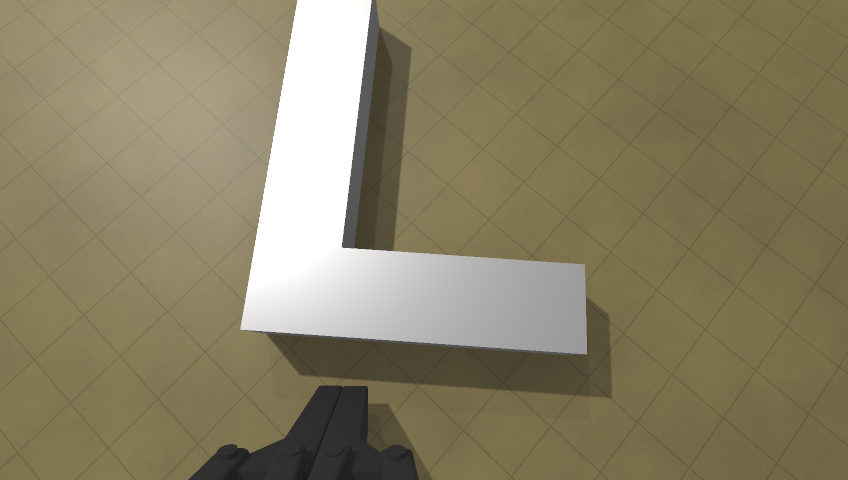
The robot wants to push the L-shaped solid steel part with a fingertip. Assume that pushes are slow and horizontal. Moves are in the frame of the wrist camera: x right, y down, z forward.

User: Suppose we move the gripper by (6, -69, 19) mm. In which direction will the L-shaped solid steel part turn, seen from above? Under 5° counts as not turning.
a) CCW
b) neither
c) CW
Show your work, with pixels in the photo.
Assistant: The push goes from (343, 408) to (369, 207).
In the photo, it goes mostly up.
The center of mass is at (369, 204). Projected to the push's height, it's at (370, 208).
The push's line passes through the center of mass.
Pushing up, through the center of mass, slides it with almost no turn.
Answer: b
